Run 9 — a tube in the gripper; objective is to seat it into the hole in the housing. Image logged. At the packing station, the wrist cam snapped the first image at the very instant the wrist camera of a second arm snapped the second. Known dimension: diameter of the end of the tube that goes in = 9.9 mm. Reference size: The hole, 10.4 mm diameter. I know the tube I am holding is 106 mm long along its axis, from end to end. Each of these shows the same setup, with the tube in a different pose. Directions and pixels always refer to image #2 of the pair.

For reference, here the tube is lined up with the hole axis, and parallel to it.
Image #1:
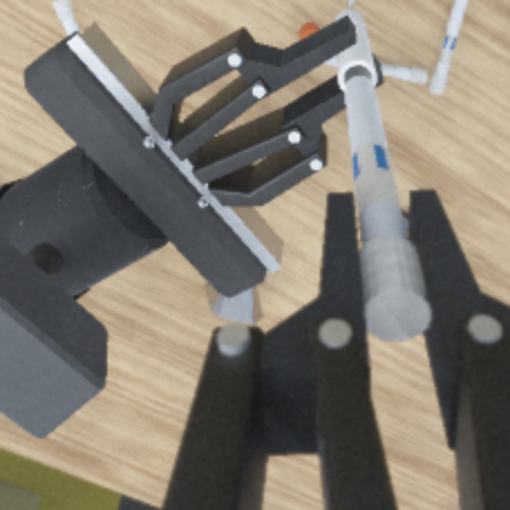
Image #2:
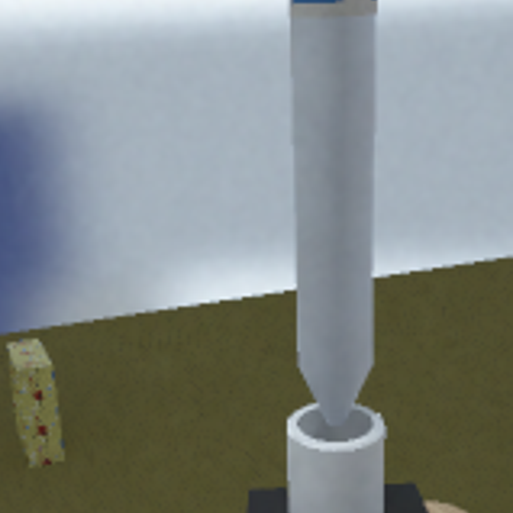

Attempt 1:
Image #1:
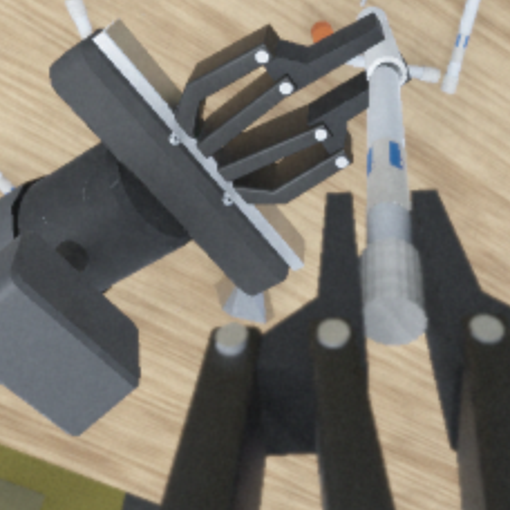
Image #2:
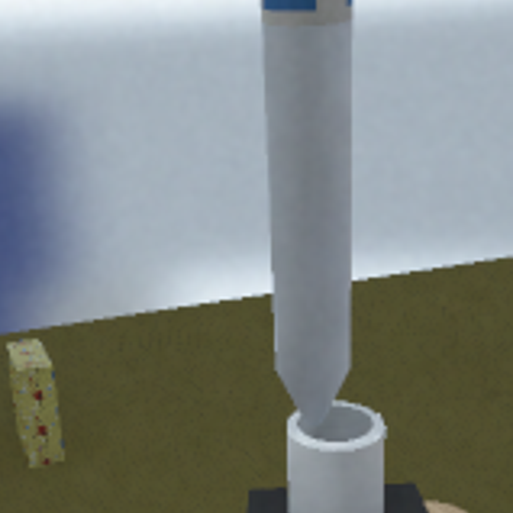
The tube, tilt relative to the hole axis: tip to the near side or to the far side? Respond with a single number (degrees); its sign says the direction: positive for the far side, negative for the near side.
+6
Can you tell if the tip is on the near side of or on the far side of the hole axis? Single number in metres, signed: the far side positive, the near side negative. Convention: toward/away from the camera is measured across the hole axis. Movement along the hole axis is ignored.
0.0000
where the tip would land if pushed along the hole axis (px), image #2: (313, 422)
